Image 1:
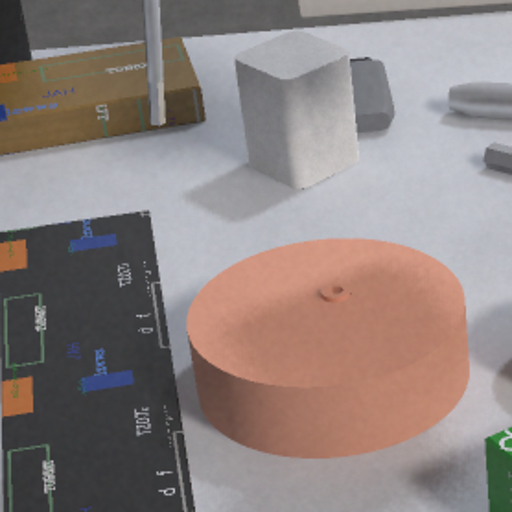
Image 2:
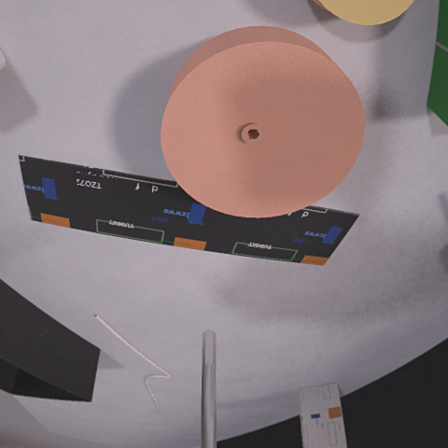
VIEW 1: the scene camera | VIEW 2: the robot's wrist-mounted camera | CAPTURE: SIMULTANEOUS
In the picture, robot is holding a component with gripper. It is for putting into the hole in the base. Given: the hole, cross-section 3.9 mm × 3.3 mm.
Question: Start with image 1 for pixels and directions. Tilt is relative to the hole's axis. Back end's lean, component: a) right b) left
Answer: a
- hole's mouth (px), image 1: (335, 290)
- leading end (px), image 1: (157, 123)
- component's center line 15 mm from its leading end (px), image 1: (154, 57)
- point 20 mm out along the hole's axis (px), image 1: (326, 213)
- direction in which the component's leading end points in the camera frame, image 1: [-0.05, 0.84, 0.53]
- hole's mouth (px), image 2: (253, 134)
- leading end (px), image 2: (209, 332)
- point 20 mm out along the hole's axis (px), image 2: (260, 177)
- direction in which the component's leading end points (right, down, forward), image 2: [0.00, -0.59, 0.81]
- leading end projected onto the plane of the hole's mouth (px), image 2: (210, 212)
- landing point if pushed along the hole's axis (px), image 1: (186, 301)
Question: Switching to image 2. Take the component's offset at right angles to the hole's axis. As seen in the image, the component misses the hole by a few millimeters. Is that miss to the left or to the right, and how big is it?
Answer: To the left, 15 mm
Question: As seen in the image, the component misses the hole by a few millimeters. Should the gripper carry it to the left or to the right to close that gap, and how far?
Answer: To the right, 15 mm
